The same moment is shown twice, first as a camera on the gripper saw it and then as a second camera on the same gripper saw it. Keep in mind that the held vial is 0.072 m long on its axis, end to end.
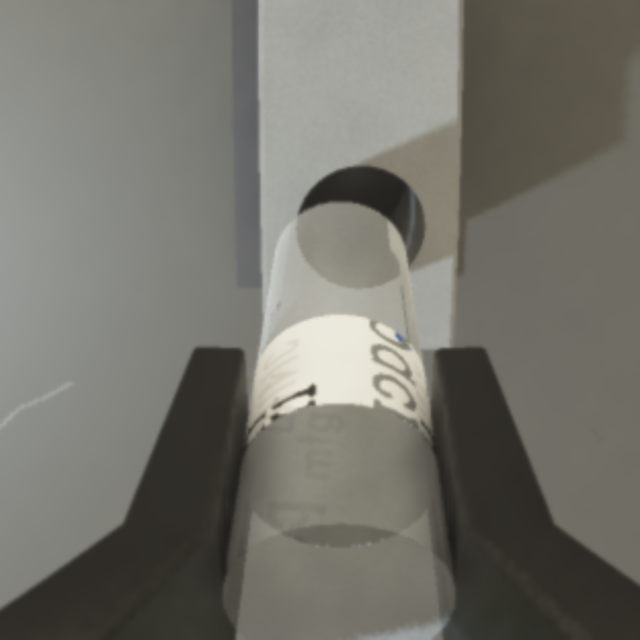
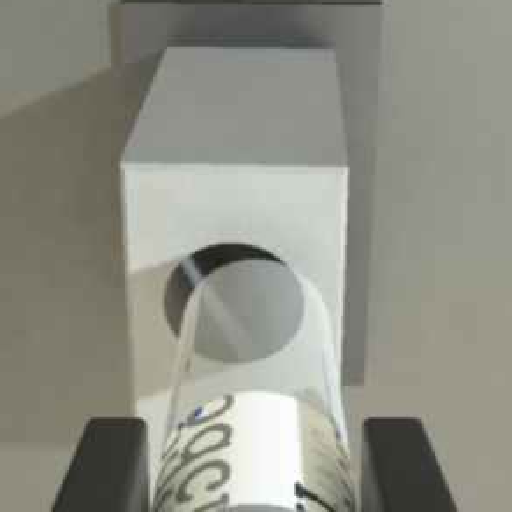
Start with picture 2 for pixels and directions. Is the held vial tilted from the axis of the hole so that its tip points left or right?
left
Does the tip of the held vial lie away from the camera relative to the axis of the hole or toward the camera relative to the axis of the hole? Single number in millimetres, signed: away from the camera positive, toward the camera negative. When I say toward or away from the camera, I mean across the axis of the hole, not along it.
-3
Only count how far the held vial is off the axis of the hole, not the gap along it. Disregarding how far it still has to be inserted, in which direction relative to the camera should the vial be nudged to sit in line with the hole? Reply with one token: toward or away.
away
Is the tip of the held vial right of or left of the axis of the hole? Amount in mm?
4 mm right
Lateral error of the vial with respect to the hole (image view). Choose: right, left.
Right
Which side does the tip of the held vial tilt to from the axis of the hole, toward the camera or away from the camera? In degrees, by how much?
7 degrees away
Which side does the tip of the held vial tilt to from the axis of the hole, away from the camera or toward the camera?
away
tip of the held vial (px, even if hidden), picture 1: (340, 259)
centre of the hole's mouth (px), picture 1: (360, 228)
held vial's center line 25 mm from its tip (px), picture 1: (340, 341)
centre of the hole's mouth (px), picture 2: (233, 304)
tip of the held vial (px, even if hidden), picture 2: (255, 323)
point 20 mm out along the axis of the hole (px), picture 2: (224, 387)
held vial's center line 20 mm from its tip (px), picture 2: (255, 398)
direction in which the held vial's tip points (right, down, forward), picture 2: [0.00, -0.22, 0.97]
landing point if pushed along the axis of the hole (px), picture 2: (258, 291)
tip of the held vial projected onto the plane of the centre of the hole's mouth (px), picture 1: (338, 243)
